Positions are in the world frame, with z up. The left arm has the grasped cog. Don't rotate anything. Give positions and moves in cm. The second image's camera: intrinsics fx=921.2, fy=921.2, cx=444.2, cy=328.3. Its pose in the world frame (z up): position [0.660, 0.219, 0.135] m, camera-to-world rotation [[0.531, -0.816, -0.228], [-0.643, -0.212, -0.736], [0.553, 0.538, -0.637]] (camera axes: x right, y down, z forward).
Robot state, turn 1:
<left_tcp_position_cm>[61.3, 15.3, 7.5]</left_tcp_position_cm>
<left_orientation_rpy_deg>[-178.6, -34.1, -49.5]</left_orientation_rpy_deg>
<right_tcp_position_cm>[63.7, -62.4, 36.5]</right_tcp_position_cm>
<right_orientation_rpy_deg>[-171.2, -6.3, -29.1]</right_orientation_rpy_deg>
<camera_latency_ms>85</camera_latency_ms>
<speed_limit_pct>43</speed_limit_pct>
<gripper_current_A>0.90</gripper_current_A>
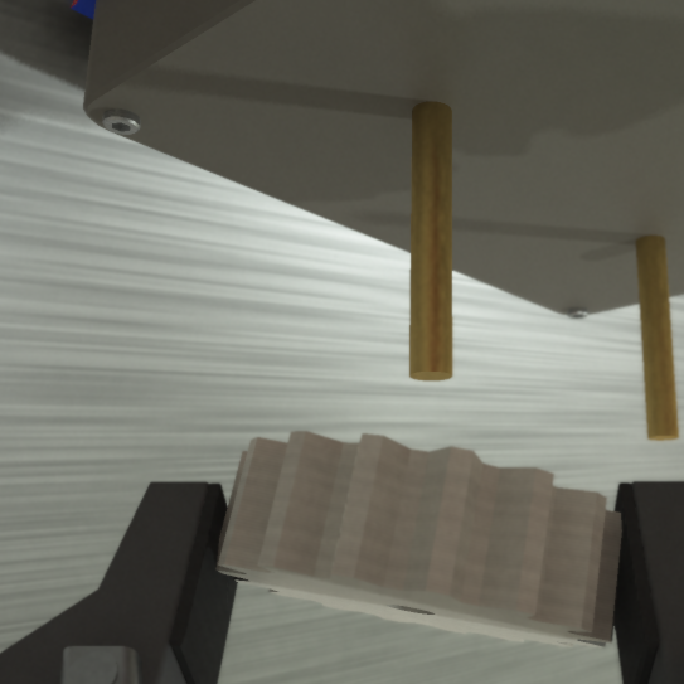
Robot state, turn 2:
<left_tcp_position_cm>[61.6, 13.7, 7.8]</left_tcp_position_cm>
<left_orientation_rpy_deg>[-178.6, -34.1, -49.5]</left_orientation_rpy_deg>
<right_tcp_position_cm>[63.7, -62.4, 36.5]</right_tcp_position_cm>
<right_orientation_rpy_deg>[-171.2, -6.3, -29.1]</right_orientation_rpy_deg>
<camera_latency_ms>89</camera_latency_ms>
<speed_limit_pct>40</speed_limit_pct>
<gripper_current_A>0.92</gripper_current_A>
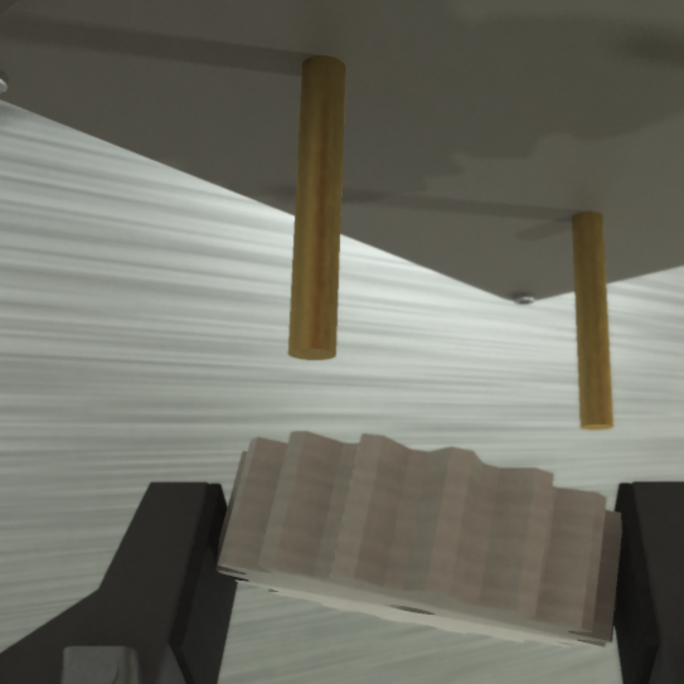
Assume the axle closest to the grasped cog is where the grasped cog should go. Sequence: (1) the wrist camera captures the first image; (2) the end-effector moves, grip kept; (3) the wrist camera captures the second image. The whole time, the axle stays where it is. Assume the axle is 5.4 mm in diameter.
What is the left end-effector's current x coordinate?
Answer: 61.6
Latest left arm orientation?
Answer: [-178.6, -34.1, -49.5]
